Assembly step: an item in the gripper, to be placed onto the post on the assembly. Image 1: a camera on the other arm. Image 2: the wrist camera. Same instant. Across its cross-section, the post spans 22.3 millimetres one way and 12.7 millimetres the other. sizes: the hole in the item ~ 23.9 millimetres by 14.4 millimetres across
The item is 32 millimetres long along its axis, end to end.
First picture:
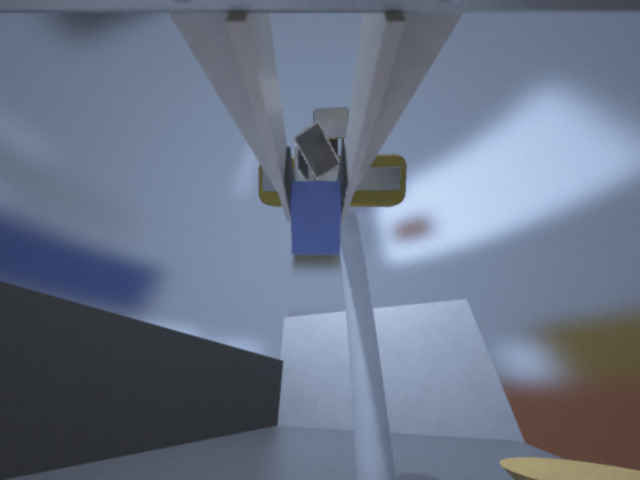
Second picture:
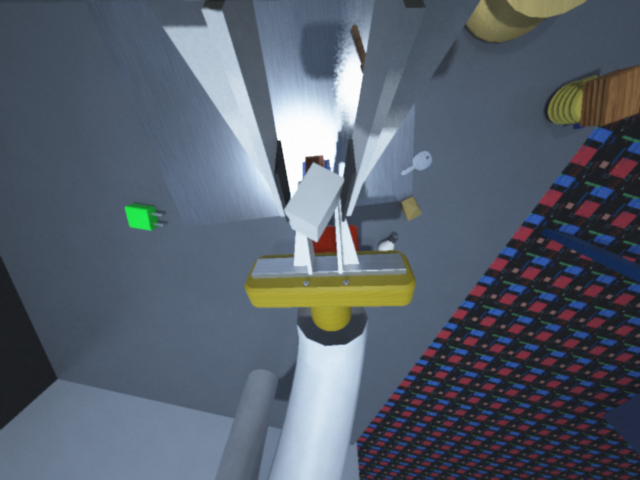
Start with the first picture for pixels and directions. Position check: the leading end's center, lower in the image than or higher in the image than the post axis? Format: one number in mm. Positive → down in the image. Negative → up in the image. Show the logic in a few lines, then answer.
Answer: Leading end at [317, 151], post at [315, 211]
Gap along the axis ≈ 2.0 mm
Pushed straight on, it lands at [317, 150]
Its miss has a component of 60.9 px up in the image
Scale that way ≈ 1.86 px/mm
Offset = 60.9 / 1.86 = 32.7 mm
Final answer: -32.7
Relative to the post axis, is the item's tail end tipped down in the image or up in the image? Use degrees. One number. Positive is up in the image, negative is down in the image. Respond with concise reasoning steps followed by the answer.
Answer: Leading end at [317, 151]
30 mm back along its center line: [322, 156]
If it were straight, that would be at [316, 159]
The difference has a component of 3.3 px up in the image
At about 1.54 px/mm, that's 3.3 / 1.54 = 2.1 mm
Its tail end leans asin(2.1 / 30) = 4° that way, so its leading end points down in the image
Final answer: 4
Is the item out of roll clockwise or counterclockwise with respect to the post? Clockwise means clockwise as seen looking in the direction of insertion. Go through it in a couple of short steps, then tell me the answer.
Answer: Across its leading end, its midline runs from [304, 159] to [330, 142]
Matched to the post, that would run from [302, 151] to [332, 150]
So it's rolled about 30° clockwise
Final answer: Clockwise
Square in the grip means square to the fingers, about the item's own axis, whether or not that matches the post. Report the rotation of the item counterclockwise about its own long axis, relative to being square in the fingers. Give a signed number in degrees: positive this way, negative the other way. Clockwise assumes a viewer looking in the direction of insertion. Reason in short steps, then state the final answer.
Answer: Across its leading end, its midline runs from [304, 159] to [330, 142]
Square in the fingers, that would run from [302, 151] to [332, 150]
So it's rolled about 29° clockwise
Final answer: -29
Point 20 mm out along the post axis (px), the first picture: [315, 208]
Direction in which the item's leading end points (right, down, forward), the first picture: [-0.12, 0.27, -0.95]
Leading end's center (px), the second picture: [315, 216]
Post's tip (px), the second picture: [314, 170]
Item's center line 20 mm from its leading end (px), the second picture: [315, 204]
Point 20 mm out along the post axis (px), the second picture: [309, 149]
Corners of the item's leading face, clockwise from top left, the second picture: [313, 192], [338, 204], [317, 242], [292, 228]
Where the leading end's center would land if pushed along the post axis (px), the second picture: [315, 217]
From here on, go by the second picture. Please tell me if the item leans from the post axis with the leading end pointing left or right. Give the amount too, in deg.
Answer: Left, 6°
